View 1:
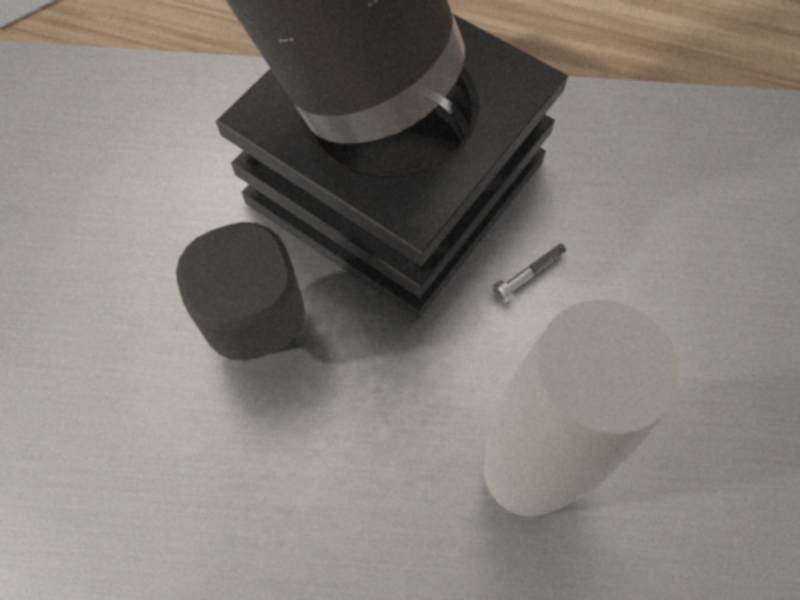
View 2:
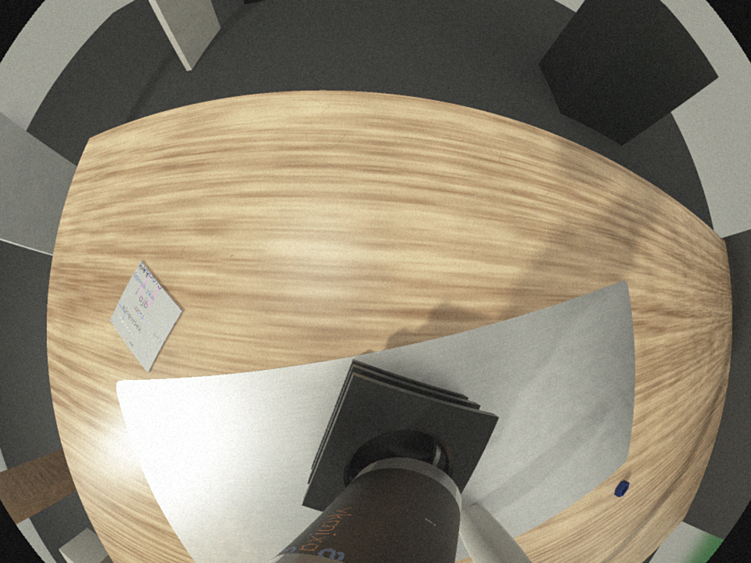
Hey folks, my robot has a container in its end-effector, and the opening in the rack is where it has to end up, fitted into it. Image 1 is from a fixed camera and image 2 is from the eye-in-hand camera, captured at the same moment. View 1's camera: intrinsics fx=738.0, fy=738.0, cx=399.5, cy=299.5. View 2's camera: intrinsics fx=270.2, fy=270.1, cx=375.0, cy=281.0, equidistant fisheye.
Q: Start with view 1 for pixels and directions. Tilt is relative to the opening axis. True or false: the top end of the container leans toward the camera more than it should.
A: False
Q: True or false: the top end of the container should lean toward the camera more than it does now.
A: True
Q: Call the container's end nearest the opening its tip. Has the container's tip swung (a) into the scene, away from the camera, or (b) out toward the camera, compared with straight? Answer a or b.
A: b
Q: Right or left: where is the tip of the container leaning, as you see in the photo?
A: right
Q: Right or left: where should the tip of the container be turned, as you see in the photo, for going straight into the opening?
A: left
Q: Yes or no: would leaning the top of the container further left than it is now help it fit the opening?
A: no
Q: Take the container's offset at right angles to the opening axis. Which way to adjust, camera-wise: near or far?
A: Far.
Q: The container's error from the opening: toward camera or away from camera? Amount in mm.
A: Toward camera, 5 mm.
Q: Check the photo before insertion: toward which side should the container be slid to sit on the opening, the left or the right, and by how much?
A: The right, 2 mm
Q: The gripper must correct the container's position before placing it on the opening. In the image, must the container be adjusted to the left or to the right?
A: To the right
